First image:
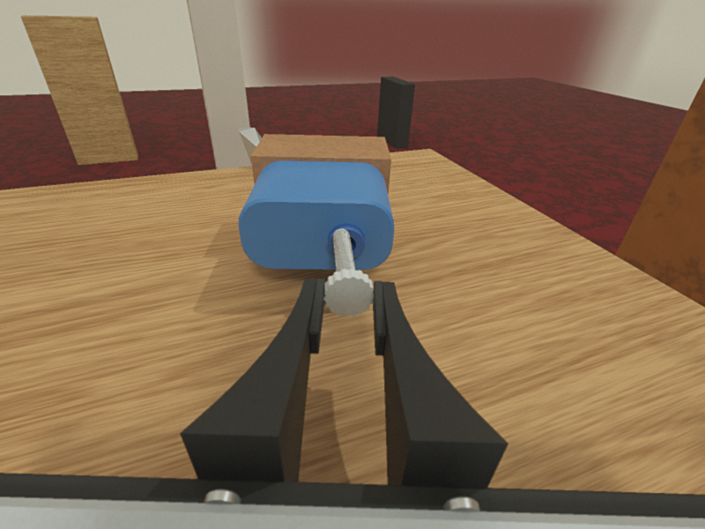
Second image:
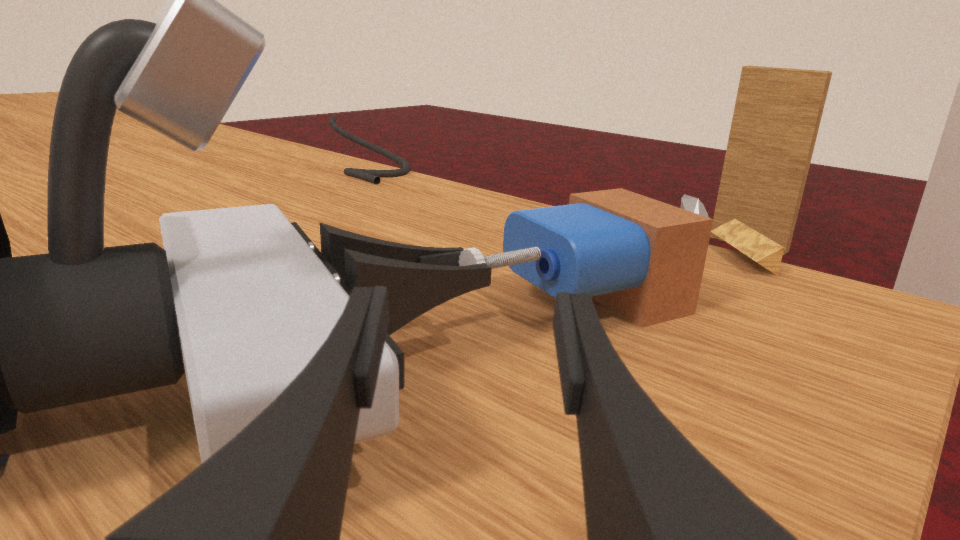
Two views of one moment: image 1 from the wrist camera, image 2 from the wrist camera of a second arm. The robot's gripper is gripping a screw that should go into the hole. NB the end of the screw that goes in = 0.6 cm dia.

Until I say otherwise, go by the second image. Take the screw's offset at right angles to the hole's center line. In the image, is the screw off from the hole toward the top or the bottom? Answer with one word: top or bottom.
top
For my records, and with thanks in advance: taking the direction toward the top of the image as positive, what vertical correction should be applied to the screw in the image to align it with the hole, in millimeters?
-5.9 mm
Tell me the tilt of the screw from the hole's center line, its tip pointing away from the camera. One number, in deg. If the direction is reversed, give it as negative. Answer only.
+4
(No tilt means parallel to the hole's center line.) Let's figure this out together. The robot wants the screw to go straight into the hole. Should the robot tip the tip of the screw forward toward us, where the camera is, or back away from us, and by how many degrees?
Forward toward us, 4 degrees.
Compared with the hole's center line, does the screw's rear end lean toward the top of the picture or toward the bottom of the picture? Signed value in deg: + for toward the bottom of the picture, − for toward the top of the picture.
+1
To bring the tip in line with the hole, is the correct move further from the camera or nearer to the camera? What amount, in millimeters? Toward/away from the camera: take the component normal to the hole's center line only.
0.5 mm further
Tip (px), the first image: (341, 235)
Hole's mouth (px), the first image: (346, 244)
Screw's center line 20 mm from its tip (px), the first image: (345, 266)
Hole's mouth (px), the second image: (544, 265)
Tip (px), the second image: (536, 253)
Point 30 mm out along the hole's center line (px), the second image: (484, 276)
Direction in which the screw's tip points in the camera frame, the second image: [0.83, -0.17, 0.53]
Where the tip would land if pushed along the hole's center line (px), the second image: (542, 252)
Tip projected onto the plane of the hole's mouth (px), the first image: (341, 231)
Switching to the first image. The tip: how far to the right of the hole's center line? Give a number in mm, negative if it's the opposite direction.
-1.9
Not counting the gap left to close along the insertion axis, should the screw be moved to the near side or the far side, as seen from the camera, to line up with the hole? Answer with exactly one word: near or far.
far
